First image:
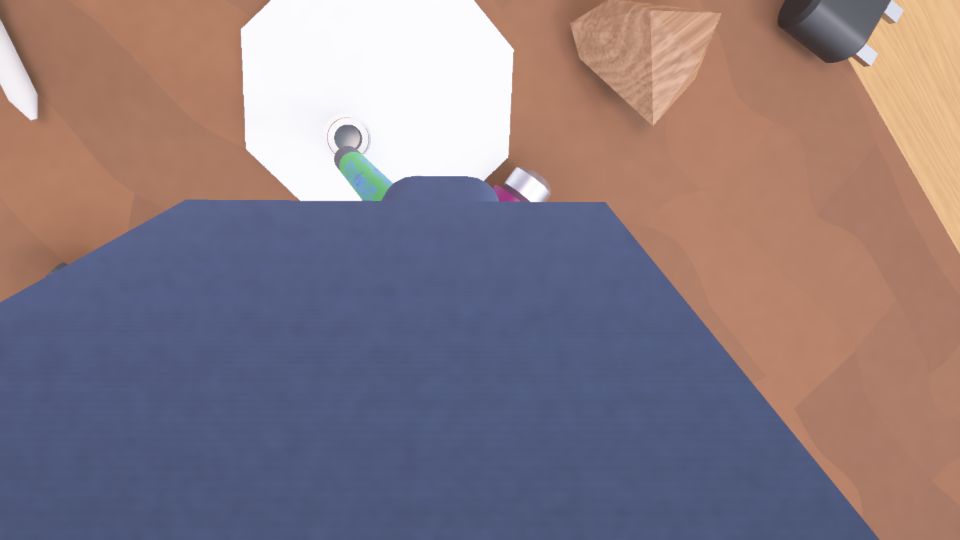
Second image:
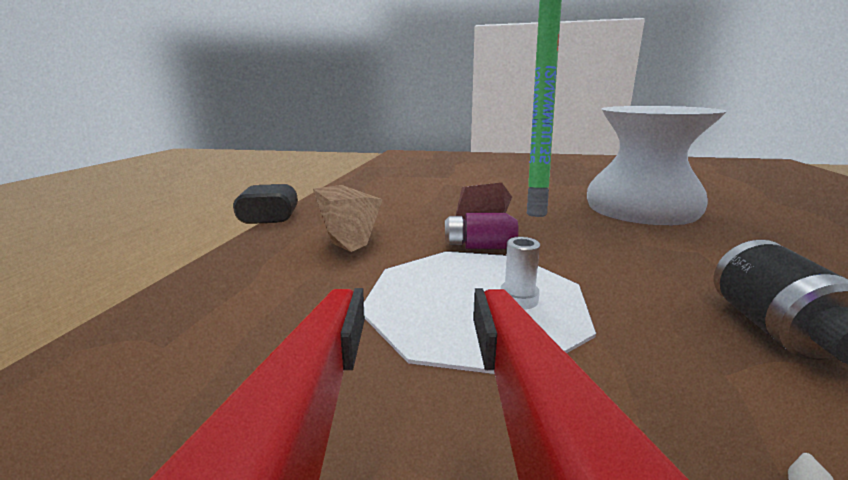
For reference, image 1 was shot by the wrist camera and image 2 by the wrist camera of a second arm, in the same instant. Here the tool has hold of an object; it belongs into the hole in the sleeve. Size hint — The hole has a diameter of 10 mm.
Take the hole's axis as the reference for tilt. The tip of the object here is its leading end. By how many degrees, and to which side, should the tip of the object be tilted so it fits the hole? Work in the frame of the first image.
8° to the right
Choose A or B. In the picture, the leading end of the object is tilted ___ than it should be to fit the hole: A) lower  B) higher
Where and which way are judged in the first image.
B
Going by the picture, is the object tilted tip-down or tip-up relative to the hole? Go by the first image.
tip-up
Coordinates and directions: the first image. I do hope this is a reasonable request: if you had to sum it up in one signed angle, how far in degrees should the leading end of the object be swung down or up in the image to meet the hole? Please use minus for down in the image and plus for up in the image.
-7°
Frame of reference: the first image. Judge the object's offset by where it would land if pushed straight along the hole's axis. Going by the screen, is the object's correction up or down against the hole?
The correction is up on the screen.
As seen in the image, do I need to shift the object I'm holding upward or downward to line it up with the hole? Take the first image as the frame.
upward
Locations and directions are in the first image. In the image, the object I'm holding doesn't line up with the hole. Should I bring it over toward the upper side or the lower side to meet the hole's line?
upper
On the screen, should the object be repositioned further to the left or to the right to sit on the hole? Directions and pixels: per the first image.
It should be repositioned further to the right.
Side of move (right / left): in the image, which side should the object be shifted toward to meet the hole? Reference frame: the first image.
Right
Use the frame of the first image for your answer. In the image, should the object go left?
No
